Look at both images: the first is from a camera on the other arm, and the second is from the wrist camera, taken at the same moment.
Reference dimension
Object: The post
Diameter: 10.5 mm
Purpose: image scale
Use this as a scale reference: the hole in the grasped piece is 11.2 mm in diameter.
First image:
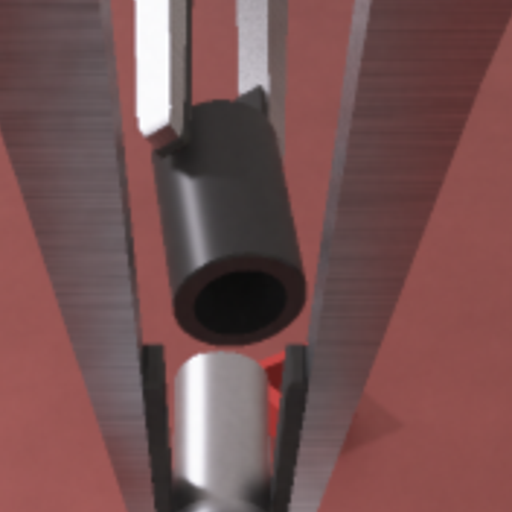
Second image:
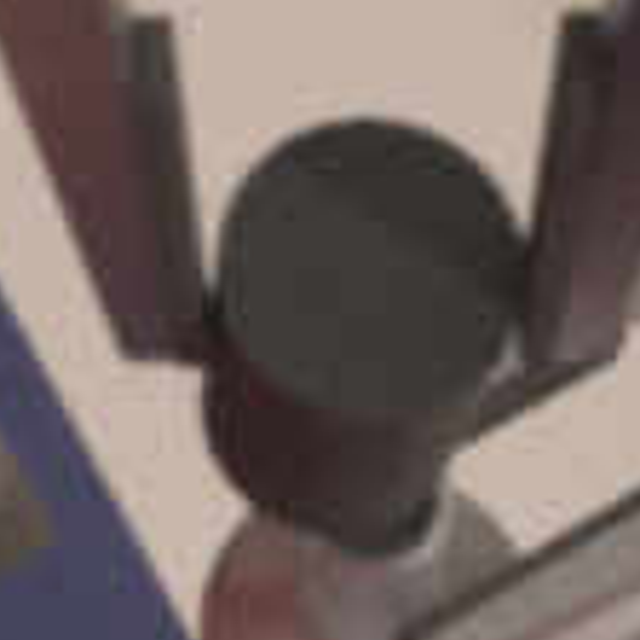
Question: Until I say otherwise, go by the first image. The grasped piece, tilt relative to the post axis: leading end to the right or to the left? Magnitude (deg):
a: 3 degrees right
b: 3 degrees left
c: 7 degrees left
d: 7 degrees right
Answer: d

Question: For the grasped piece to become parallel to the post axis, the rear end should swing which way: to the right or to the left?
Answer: Right

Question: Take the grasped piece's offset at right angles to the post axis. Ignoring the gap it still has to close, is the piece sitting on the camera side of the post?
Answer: No

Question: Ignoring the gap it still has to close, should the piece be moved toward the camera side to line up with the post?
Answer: Yes
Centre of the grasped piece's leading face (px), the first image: (240, 303)
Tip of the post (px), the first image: (221, 381)
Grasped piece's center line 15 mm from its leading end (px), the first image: (224, 207)
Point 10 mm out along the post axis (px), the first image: (221, 312)
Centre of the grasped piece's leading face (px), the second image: (331, 407)
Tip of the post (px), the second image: (373, 496)
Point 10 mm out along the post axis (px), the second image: (374, 439)
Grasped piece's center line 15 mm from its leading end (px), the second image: (355, 325)
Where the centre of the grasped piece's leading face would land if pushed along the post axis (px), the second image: (332, 482)
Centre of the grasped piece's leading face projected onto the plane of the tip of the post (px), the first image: (241, 391)

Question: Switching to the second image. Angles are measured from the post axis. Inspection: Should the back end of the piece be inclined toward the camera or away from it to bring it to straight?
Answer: The back end should be inclined 5° away from the camera.

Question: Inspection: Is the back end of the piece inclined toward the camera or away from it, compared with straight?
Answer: The back end is inclined 5° toward the camera.

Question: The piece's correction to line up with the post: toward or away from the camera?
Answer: Toward
